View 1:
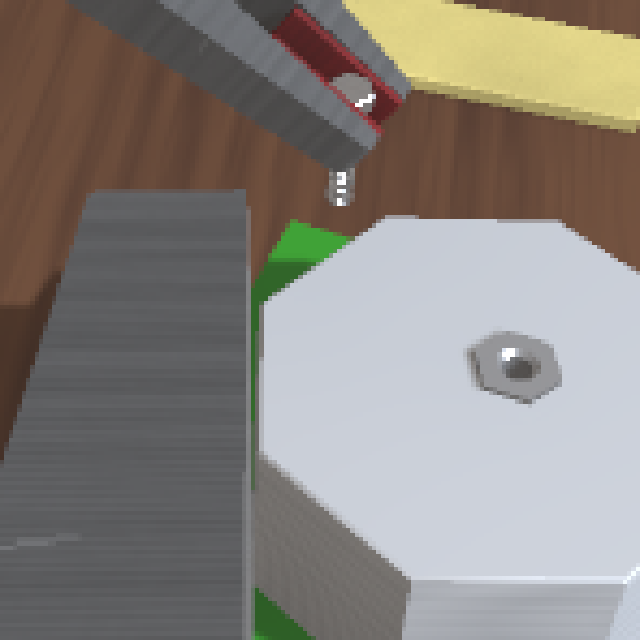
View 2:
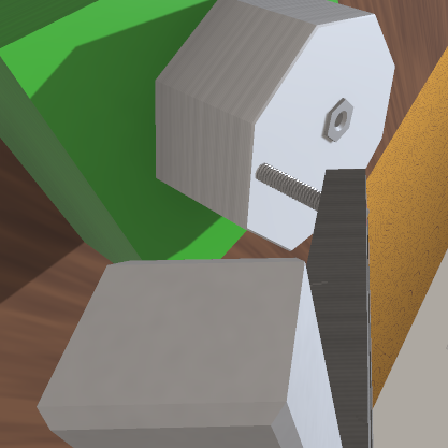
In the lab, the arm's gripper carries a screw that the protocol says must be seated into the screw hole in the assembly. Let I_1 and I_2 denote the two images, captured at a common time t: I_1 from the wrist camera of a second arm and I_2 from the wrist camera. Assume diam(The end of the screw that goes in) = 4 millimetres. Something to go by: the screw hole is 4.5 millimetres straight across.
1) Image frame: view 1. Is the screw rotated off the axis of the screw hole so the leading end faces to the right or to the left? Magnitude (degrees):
Left, 1°
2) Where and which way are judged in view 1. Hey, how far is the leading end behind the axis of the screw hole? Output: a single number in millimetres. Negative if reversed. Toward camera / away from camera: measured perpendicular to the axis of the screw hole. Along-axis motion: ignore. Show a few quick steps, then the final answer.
View 1: leading end at (339, 198), screw hole at (518, 364)
View 2: leading end at (260, 170), screw hole at (341, 120)
Let g be the gap along the axis, d the offset away from view 1's camera, and s the offset to the right in view 1
s ≈ -30.4 mm
In view 1 it looks 19.1 mm out along the axis: 0.67 g + 0.74 d + 0.07 s = 19.1
In view 2 it looks -11.8 mm out along the axis: 0.89 g - 0.41 d + 0.21 s = -11.8
Solving: g = 5.0 mm, d = 24.1 mm
Answer: 24.1
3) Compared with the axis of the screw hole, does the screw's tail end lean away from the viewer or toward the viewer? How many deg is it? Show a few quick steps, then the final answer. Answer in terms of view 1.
Leading end at (339, 198)
20 mm back along its center line: (348, 111)
If it were straight, that would be at (348, 99)
The difference has a component of 10.7 px toward the viewer
At about 4.36 px/mm, that's 10.7 / 4.36 = 2.5 mm
Its tail end leans asin(2.5 / 20) = 7° that way, so its leading end points away from the viewer
Answer: Toward, 7°
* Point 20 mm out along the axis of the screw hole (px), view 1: (539, 269)
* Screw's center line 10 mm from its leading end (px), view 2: (299, 191)
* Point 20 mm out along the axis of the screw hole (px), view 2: (401, 145)
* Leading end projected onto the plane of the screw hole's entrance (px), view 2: (243, 162)
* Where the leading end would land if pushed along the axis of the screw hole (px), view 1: (337, 221)
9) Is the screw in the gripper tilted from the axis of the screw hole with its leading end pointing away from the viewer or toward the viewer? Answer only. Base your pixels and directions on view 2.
Toward
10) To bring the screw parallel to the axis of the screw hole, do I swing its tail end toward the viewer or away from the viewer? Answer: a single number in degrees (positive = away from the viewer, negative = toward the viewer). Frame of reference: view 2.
-7
